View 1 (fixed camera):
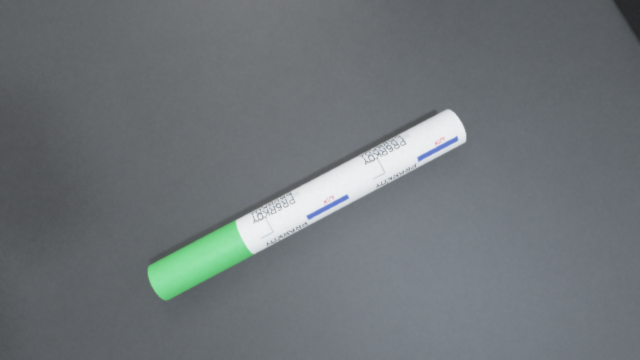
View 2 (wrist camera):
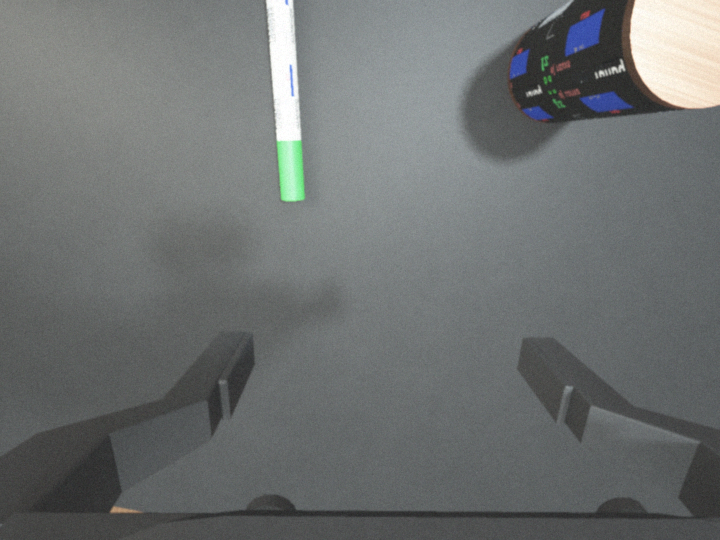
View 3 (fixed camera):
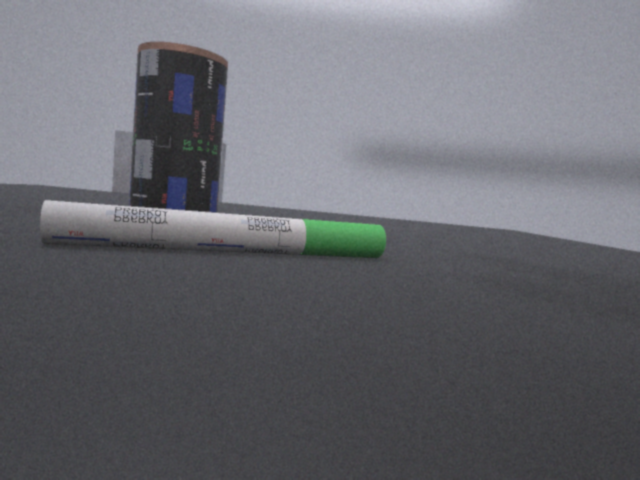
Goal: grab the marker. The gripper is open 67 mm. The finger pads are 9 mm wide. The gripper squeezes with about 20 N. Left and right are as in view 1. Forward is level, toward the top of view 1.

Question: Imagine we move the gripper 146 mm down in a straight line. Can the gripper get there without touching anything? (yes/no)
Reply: yes
